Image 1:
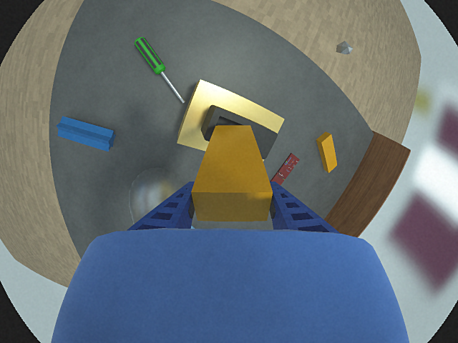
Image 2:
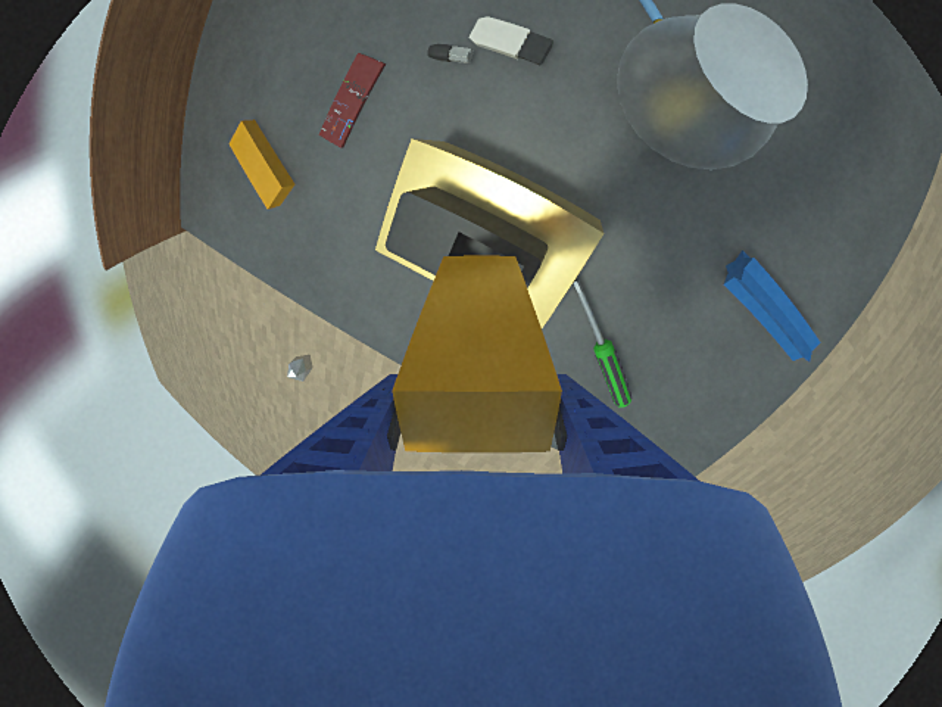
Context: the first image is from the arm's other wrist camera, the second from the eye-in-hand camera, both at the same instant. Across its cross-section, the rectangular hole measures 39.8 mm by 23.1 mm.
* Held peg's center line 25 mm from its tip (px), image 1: [232, 142]
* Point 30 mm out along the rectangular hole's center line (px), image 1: [240, 139]
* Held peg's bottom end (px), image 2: [479, 273]
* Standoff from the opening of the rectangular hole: 12.0 mm
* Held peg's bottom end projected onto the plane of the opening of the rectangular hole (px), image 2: [486, 266]
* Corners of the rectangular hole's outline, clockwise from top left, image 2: [458, 231], [524, 266], [505, 300], [443, 266]
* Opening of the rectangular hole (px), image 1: [231, 131]
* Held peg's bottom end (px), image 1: [233, 134]
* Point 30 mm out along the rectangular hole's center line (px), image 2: [464, 285]
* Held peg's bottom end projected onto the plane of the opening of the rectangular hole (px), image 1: [230, 131]
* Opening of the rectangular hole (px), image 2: [482, 266]

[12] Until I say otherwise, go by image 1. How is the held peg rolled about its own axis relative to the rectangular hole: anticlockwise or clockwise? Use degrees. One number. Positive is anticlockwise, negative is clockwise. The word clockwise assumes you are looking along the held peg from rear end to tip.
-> 25

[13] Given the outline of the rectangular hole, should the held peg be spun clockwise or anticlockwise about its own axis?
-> Clockwise
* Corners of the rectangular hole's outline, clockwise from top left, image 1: [219, 115], [250, 128], [242, 145], [211, 135]
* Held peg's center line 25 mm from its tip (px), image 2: [479, 291]

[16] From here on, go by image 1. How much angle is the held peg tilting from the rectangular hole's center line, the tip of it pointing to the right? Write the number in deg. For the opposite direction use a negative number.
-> 17

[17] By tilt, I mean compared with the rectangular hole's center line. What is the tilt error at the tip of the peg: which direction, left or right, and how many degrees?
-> Right, 17°

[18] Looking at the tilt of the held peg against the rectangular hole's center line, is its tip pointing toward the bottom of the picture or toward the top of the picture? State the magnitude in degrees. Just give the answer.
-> Up, 2 degrees

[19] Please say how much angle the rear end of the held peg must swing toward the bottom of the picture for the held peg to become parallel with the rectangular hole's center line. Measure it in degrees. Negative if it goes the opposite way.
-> -2
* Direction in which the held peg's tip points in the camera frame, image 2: [0.00, -0.53, 0.85]

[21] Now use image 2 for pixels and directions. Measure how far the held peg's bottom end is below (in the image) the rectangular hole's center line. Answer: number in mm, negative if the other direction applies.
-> 0.3
